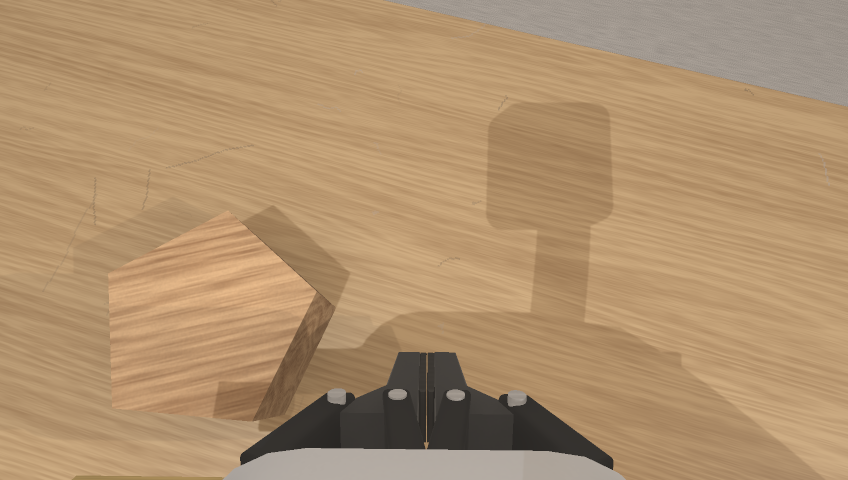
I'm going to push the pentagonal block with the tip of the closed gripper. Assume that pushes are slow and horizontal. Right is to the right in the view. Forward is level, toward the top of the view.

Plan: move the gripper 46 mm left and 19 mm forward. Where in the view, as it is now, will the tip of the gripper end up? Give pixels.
(288, 315)

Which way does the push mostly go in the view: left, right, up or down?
left

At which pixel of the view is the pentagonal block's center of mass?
(225, 323)

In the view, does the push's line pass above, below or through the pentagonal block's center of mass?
Above it

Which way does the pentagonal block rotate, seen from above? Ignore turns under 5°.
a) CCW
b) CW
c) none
a
